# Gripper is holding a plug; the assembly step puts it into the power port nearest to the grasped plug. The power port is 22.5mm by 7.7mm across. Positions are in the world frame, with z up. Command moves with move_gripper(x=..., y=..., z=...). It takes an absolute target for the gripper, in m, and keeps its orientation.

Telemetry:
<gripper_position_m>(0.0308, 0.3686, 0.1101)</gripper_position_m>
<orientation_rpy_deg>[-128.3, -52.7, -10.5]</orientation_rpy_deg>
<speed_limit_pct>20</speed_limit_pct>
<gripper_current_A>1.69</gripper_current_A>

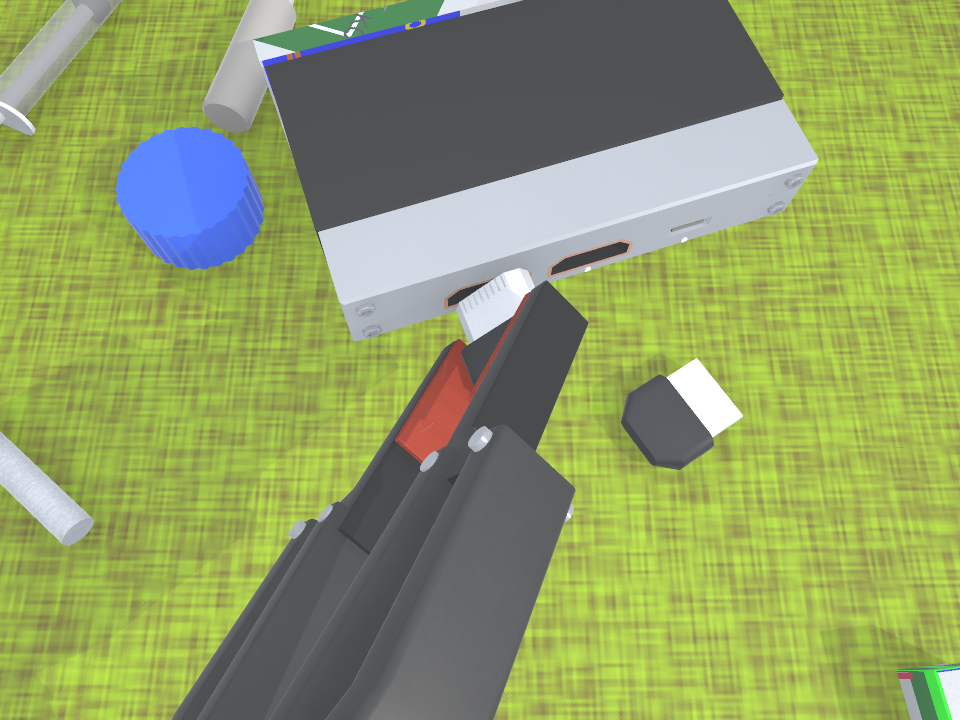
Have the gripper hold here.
move_gripper(x=0.0308, y=0.3686, z=0.1101)
